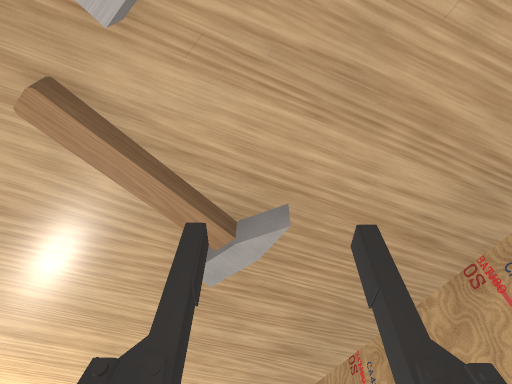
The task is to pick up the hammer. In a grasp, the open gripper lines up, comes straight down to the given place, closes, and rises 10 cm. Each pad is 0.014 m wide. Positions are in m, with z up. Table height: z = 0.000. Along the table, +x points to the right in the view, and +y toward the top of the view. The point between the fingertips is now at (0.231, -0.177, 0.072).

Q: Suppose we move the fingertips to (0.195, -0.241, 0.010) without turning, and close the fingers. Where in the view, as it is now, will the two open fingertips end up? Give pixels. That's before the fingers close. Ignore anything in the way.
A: (177, 233) and (266, 234)

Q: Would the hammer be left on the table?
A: Yes

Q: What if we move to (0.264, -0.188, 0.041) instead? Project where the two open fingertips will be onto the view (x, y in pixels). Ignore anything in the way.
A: (275, 208) and (394, 209)

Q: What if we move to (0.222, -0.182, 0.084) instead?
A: (183, 263) and (336, 265)
